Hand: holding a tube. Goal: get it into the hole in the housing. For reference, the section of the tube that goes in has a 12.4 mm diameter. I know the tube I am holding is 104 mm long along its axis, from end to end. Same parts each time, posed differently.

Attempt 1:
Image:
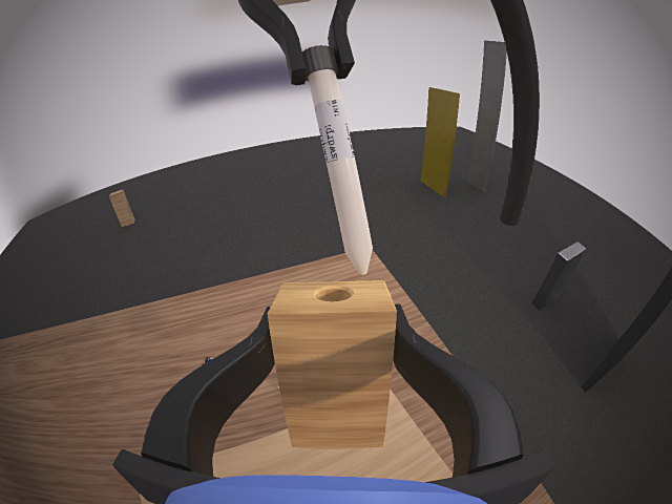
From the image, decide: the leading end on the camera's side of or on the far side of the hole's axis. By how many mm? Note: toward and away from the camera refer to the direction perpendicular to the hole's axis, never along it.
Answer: Far side, 20.7 mm

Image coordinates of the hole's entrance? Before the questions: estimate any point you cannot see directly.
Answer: [333, 293]

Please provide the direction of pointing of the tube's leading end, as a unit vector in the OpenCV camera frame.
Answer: [0.21, 0.95, 0.22]

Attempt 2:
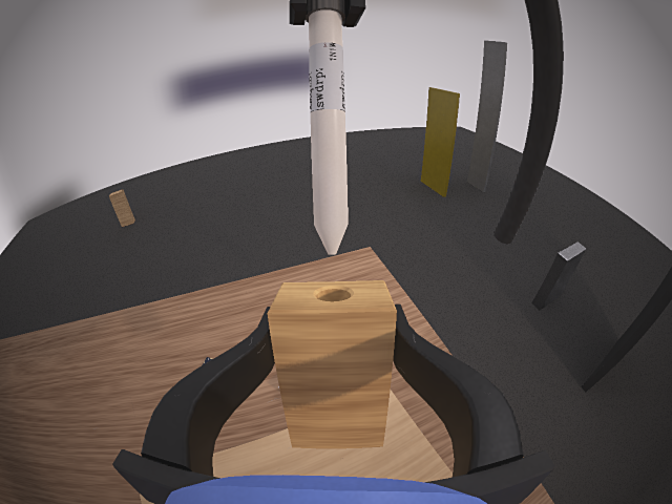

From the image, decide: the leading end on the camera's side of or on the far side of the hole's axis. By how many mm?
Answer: 0.0 mm

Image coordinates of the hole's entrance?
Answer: [333, 293]

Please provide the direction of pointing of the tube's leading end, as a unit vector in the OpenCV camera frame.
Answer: [0.03, 0.96, 0.26]

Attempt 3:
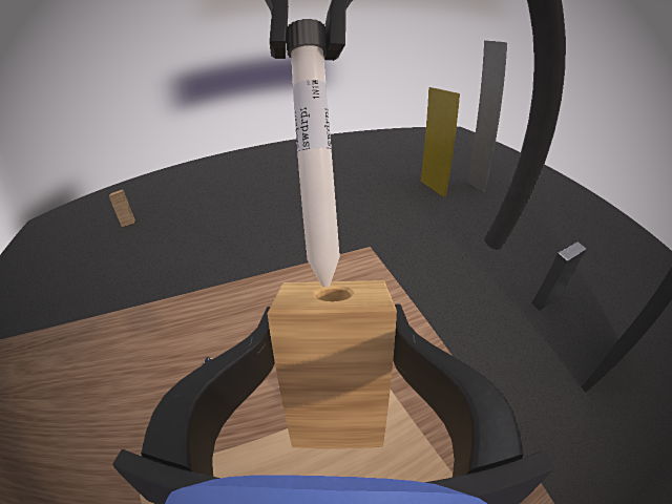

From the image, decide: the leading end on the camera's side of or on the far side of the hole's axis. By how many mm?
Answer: Far side, 1.6 mm

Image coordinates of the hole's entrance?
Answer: [333, 293]

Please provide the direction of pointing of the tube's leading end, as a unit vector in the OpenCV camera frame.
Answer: [0.08, 0.97, 0.23]

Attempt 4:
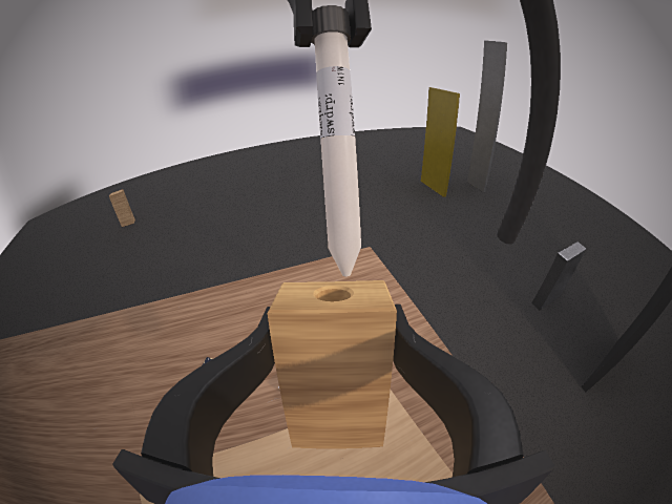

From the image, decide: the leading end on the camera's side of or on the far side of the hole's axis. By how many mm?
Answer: Far side, 1.3 mm

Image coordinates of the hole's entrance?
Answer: [333, 293]

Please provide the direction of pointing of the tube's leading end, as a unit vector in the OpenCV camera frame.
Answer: [0.07, 0.97, 0.25]

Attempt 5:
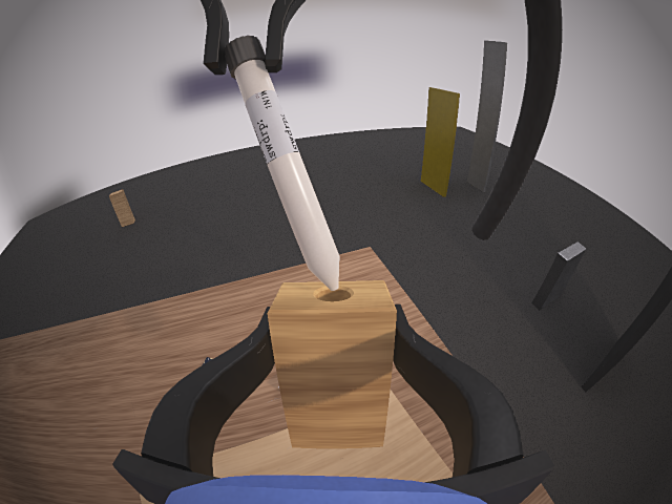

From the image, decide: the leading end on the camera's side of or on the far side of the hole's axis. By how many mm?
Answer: Camera's side, 3.2 mm

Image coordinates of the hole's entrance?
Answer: [333, 293]

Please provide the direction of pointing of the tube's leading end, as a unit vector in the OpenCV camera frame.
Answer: [0.36, 0.92, 0.17]
